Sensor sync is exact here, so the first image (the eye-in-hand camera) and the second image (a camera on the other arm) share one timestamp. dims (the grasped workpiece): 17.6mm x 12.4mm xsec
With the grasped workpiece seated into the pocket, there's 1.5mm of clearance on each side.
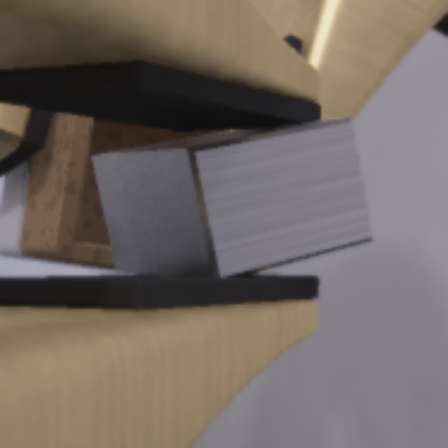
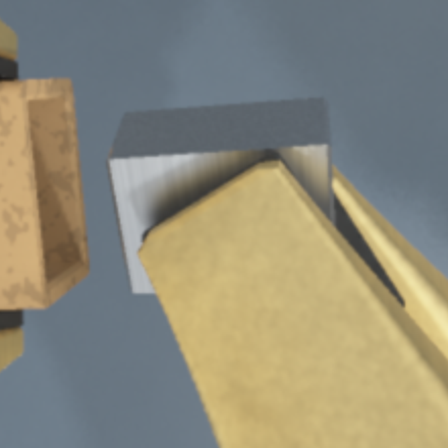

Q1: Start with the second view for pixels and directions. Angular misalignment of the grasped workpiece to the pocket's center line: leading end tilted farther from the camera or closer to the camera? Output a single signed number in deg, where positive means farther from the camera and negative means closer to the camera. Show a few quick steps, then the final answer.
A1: If it were straight, the grasped workpiece would be seen about 77° from end-on
It's seen about 78° from end-on
Its rear end leans 78 - 77 = 1° farther from the camera, so its leading end points closer to the camera
So: -1

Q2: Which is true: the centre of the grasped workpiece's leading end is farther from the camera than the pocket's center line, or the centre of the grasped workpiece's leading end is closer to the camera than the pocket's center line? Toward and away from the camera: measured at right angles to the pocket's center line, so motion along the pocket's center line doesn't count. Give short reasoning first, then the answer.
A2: The second view: leading end at [125, 202], pocket at [58, 186]
The first view: leading end at [178, 197], pocket at [173, 188]
Let g be the gap along the axis, d the offset away from the second view's camera, and s the offset downward in the second view
s ≈ 2.3 mm
In the second view it looks 7.7 mm out along the axis: 0.95 g + 0.3 d = 7.7
In the first view it looks 1.0 mm across the axis (down is positive): 0.93 d - 0.37 s = 1.0
Solving: g = 7.5 mm, d = 2.0 mm
So: Farther

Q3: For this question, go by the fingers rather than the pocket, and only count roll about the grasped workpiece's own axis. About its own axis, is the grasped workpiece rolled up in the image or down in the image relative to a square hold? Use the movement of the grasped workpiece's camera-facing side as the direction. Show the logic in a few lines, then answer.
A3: Across its leading end, its midline runs from [114, 138] to [135, 261]
Square in the fingers, that would run from [117, 133] to [133, 268]
So it's rolled about 14° down in the image
So: Down

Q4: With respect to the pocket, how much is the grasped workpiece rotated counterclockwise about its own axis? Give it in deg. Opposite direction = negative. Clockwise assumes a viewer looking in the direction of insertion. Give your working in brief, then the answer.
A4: Across its leading end, its midline runs from [114, 138] to [135, 261]
Matched to the pocket, that would run from [119, 131] to [131, 271]
So it's rolled about 22° counterclockwise
So: 22
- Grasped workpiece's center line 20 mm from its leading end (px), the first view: [266, 197]
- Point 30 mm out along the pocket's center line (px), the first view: [306, 176]
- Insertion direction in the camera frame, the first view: [-0.63, -0.01, 0.78]
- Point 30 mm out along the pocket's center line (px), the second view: [316, 170]
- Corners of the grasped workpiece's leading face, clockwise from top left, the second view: [122, 117], [142, 237], [129, 288], [106, 161]
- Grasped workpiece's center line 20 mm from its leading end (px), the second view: [295, 192]
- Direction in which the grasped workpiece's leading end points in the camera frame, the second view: [-0.98, 0.05, 0.17]
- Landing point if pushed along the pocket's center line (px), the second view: [65, 206]
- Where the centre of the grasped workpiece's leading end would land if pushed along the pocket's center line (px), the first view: [151, 199]

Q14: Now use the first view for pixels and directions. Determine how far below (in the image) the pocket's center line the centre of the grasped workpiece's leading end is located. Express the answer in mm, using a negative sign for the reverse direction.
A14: 1.1

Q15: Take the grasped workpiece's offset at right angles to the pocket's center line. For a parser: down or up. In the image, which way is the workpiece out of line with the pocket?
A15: down

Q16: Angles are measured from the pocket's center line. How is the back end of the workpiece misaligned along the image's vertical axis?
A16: Tilted down

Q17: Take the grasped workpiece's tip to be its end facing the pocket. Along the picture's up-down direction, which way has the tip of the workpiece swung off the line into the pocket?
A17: Upward
